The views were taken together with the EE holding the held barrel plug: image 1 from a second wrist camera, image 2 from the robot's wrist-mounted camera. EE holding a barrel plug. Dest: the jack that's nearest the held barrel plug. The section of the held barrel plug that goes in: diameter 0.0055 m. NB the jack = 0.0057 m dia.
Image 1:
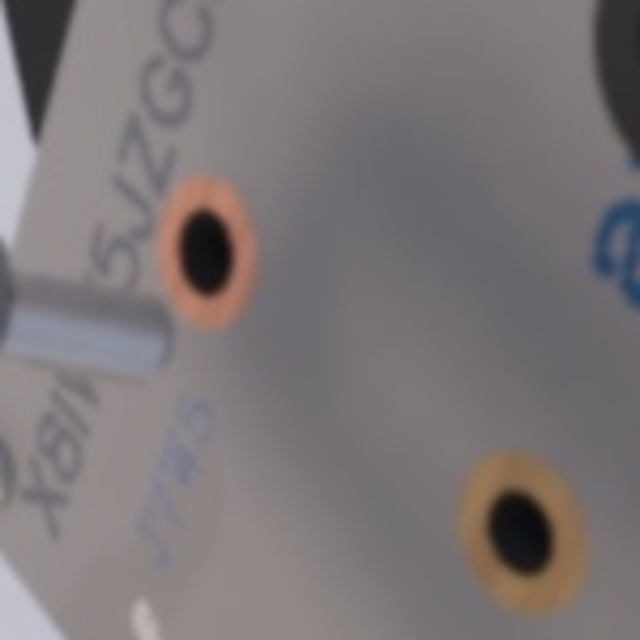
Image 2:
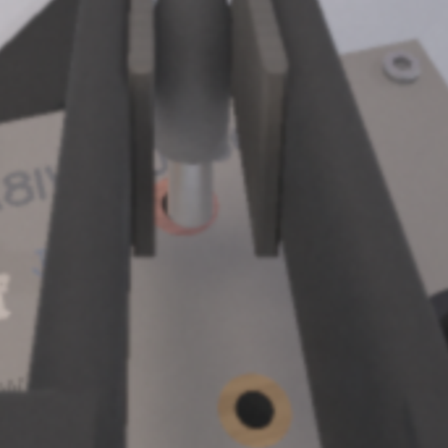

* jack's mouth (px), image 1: (205, 252)
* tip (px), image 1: (159, 342)
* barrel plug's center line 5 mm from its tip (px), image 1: (79, 328)
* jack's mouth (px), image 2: (182, 204)
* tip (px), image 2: (190, 218)
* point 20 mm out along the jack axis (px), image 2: (186, 108)
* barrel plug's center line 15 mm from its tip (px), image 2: (191, 113)
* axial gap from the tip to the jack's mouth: 8 mm
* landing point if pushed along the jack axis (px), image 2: (188, 253)
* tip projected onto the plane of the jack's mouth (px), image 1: (267, 333)

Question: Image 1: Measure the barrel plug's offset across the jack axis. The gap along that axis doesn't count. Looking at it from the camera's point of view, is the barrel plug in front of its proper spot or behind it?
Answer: front

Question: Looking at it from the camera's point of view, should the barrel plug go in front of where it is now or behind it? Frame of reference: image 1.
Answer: behind

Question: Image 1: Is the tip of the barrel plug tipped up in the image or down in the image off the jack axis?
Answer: down

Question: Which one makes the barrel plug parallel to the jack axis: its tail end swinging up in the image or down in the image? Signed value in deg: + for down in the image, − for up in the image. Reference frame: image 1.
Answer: 14

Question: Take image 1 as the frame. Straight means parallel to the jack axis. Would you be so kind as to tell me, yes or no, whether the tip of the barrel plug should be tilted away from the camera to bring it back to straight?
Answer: Yes

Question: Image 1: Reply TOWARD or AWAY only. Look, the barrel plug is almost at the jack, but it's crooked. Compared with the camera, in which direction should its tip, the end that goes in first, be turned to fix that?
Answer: AWAY

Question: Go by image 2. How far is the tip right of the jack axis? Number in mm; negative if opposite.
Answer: 1

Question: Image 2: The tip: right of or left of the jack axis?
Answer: right
